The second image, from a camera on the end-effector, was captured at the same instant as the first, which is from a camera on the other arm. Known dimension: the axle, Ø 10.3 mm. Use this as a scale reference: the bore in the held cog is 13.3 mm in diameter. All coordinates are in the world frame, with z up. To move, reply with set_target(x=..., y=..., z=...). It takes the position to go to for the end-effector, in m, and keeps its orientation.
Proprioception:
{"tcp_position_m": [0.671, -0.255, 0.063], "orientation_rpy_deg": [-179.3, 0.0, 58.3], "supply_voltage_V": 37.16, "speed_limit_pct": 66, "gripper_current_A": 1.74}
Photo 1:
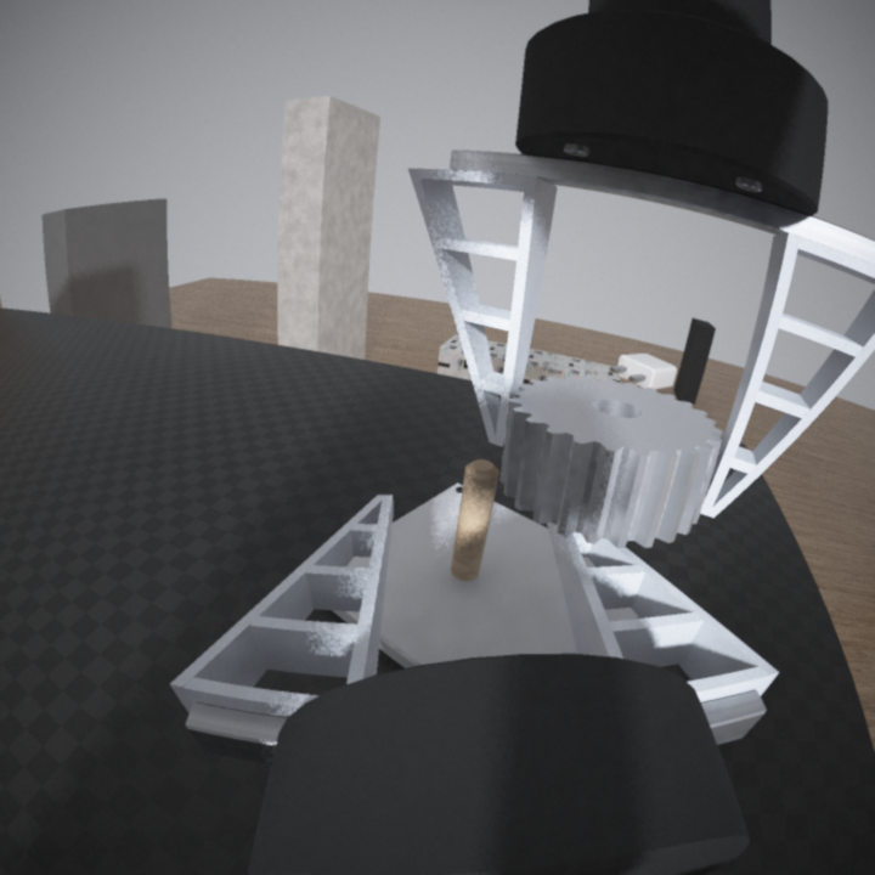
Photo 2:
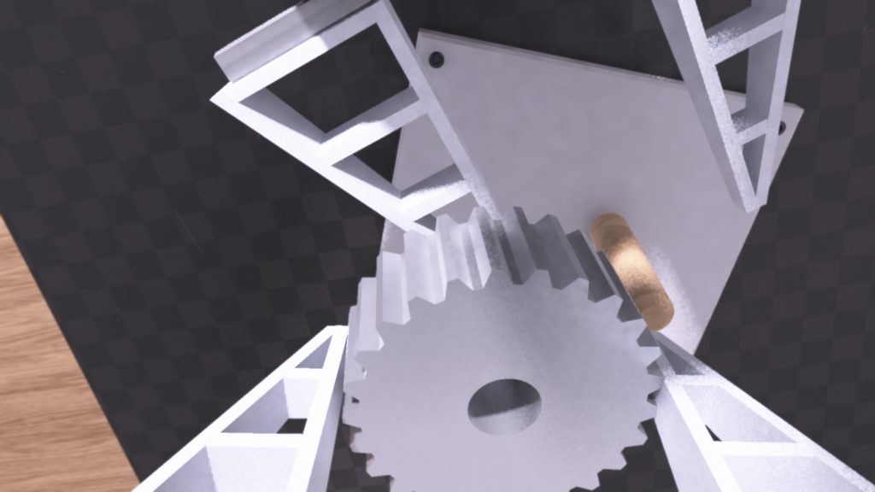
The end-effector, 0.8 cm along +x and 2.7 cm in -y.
set_target(x=0.679, y=-0.282, z=0.063)
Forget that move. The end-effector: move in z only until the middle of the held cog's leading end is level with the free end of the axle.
set_target(x=0.671, y=-0.255, z=0.057)
